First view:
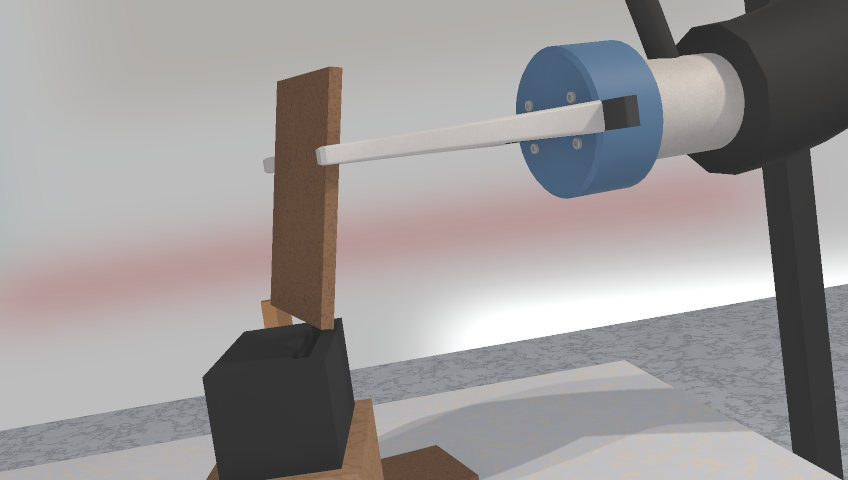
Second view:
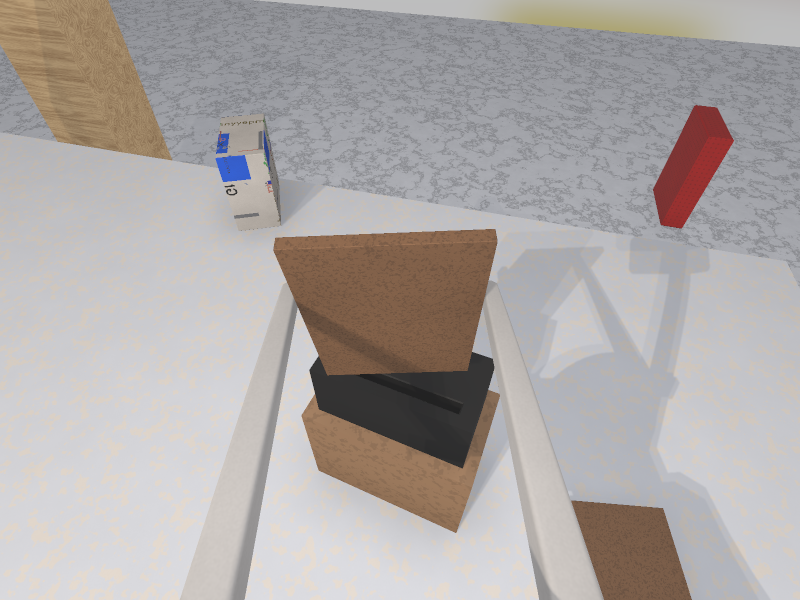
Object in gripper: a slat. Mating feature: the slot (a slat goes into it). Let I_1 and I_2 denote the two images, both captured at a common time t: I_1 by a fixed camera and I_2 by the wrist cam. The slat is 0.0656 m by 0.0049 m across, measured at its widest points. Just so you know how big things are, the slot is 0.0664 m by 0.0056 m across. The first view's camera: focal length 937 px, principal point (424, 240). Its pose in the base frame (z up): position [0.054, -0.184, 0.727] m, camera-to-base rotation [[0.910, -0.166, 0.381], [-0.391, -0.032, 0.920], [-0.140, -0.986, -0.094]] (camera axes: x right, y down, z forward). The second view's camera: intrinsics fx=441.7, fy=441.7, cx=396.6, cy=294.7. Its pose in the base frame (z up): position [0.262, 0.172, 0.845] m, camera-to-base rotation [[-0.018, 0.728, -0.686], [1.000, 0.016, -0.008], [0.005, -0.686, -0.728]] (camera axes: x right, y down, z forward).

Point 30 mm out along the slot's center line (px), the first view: (298, 264)
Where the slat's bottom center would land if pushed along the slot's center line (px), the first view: (303, 340)
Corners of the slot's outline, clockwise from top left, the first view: (311, 325), (324, 323), (307, 357), (292, 359)
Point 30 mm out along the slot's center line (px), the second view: (395, 346)
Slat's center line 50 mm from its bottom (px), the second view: (391, 314)

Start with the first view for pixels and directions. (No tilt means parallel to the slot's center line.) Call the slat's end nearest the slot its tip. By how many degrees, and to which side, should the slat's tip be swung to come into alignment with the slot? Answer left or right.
10 degrees, right

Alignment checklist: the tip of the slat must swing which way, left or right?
right
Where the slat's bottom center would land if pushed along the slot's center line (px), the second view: (396, 379)
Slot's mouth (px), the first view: (309, 339)
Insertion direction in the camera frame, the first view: [0.14, 0.99, 0.09]
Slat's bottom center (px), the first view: (299, 316)
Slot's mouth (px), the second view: (395, 383)

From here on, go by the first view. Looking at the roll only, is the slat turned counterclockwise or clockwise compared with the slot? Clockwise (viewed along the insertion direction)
Counterclockwise
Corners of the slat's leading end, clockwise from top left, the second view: (328, 365), (466, 361), (467, 370), (327, 375)

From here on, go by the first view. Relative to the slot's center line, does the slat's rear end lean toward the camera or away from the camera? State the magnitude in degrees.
0°
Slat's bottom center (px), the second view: (397, 368)
